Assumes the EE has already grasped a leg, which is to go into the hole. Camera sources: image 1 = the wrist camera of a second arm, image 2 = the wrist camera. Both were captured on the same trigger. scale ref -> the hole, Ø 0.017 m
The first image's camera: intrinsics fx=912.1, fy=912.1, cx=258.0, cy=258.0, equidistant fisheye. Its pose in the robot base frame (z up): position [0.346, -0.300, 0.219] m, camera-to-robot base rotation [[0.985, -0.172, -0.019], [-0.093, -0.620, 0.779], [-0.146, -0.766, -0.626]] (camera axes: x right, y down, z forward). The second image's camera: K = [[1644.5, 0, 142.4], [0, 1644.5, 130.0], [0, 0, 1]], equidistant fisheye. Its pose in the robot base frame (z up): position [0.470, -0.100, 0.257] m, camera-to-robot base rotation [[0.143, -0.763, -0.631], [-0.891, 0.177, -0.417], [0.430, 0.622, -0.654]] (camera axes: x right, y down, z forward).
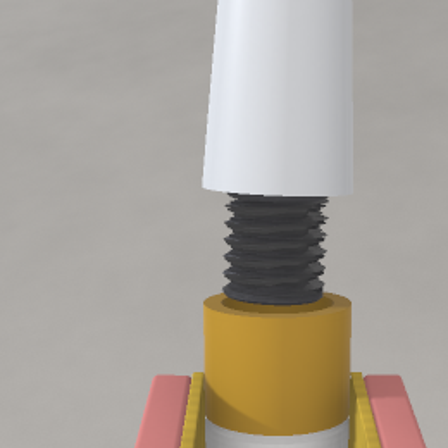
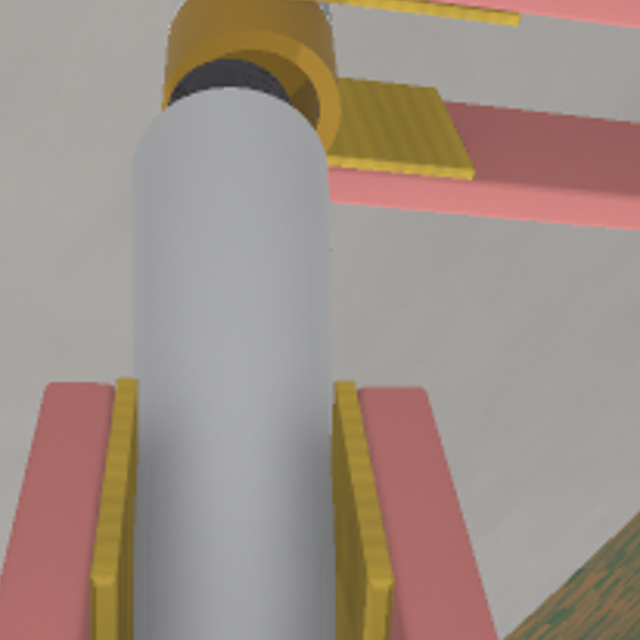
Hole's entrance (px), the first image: [277, 301]
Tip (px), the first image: [273, 295]
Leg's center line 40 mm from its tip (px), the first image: [283, 31]
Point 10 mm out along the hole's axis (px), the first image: [277, 235]
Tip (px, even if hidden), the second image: [228, 113]
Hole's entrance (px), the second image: [251, 111]
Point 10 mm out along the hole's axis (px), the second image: [252, 151]
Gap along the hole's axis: 0.4 mm
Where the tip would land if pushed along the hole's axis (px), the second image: [228, 111]
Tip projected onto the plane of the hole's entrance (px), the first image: [273, 298]
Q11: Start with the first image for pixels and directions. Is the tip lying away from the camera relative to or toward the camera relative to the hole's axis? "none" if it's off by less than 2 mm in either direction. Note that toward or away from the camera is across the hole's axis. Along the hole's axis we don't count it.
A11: Away
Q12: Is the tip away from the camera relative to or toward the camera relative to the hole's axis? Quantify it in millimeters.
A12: Away, 2.7 mm
